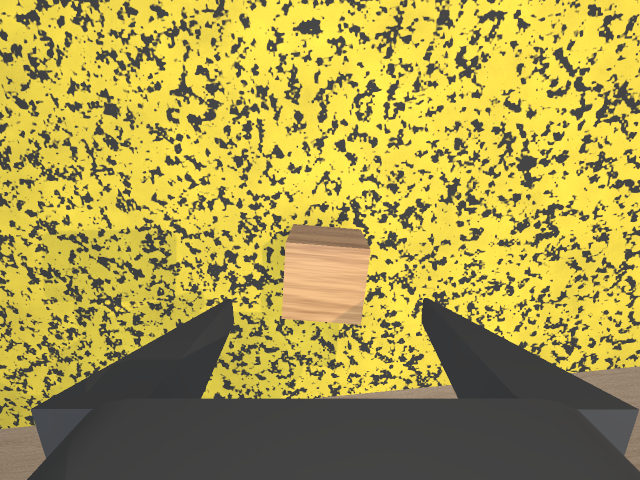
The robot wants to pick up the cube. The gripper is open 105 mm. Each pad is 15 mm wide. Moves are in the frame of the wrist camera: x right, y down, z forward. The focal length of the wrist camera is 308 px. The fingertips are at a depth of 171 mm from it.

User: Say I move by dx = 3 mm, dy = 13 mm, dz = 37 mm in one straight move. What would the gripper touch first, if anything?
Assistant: Nothing

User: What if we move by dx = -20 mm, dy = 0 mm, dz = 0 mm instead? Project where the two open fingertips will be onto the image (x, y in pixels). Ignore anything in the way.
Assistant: (197, 310) and (386, 309)

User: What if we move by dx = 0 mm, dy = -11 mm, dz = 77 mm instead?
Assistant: (260, 275) and (390, 274)

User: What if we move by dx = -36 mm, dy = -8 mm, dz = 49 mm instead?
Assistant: (202, 284) and (348, 283)

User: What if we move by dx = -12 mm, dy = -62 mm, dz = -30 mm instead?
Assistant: (189, 191) and (418, 189)
